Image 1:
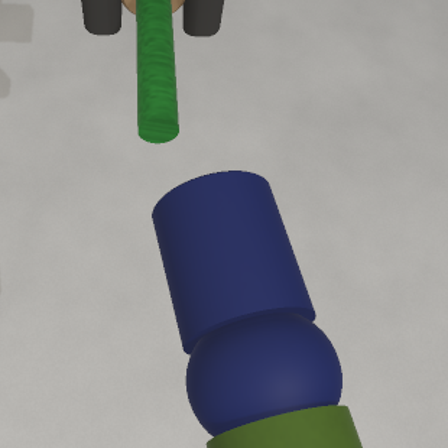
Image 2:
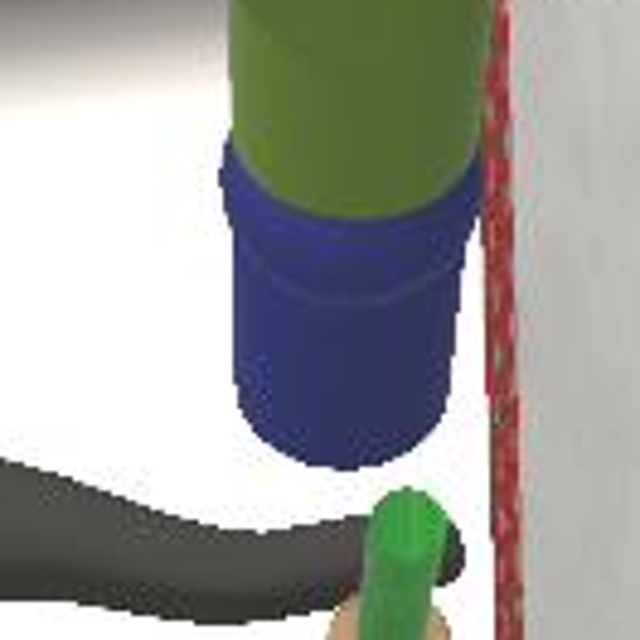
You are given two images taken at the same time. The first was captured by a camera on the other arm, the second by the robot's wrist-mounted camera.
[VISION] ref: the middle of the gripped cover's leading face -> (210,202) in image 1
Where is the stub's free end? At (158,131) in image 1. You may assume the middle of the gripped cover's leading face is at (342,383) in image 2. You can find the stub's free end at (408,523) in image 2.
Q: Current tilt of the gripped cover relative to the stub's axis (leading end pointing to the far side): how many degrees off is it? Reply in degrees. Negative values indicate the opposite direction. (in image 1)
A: -4

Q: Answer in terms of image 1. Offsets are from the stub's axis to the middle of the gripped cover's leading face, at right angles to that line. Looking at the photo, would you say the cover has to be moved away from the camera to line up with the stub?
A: Yes

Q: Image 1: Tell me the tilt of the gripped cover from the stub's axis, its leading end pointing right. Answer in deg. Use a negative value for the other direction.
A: -10

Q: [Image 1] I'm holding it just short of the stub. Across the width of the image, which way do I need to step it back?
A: To the left.
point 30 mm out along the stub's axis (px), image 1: (165,327)
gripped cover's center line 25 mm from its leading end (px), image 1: (268,399)
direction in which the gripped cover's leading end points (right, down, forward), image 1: [-0.20, -0.82, 0.54]
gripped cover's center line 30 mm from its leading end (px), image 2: (355,101)
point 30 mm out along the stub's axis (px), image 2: (433,356)
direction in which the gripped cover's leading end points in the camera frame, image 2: [-0.03, 0.62, 0.79]
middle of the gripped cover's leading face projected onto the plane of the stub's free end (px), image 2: (336,462)
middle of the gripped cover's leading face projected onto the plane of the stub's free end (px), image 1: (202,113)

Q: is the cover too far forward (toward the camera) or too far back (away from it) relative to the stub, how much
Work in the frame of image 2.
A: too far back, 4.4 mm
